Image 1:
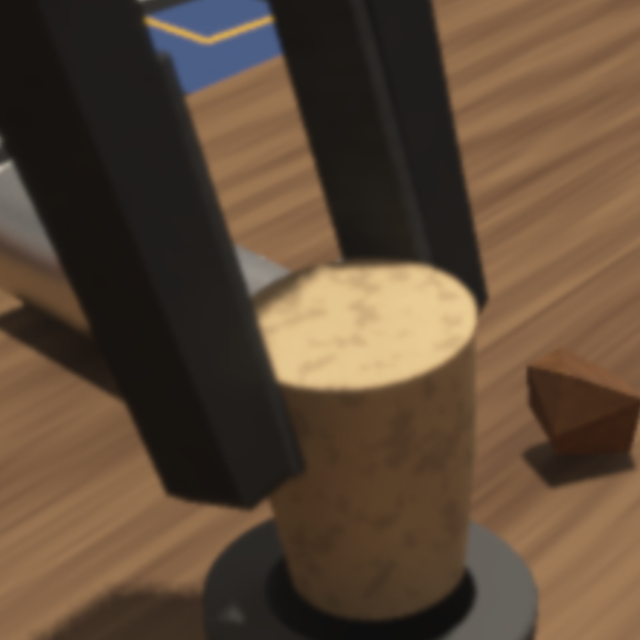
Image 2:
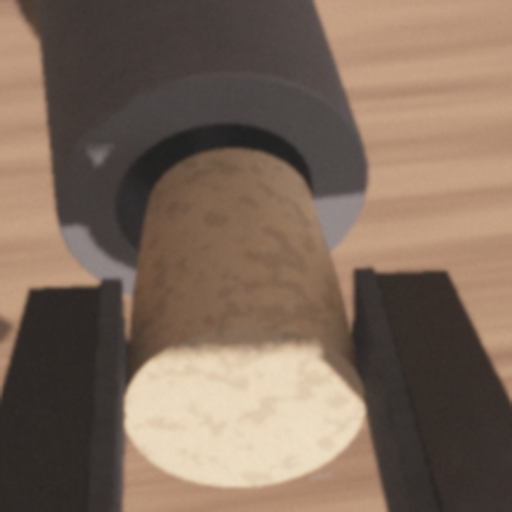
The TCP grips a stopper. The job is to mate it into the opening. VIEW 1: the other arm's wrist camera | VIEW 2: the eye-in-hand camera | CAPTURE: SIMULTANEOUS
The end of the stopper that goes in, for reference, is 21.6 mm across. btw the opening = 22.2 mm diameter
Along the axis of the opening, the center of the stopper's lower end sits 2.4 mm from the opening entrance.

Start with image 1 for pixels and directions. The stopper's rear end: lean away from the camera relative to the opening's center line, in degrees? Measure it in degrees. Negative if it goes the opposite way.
-4
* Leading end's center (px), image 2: (229, 213)
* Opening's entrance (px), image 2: (214, 200)
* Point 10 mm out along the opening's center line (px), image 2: (228, 264)
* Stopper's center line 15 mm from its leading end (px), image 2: (237, 311)
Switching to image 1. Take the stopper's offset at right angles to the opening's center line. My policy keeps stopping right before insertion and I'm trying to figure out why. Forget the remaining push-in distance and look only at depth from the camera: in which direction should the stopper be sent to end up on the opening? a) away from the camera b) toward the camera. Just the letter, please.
b
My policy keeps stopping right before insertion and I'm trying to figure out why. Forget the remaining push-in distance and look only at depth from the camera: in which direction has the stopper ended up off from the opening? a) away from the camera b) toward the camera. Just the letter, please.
a
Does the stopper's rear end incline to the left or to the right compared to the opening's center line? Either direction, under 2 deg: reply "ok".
Left
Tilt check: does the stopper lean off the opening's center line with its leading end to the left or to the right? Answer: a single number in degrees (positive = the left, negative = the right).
-5
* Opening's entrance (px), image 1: (371, 588)
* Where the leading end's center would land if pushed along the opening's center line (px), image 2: (226, 198)
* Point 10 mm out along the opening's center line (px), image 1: (371, 506)
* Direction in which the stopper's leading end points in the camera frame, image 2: [-0.04, -0.65, 0.76]
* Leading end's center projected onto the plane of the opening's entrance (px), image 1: (378, 582)
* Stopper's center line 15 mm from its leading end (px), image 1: (365, 441)
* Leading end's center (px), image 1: (378, 563)
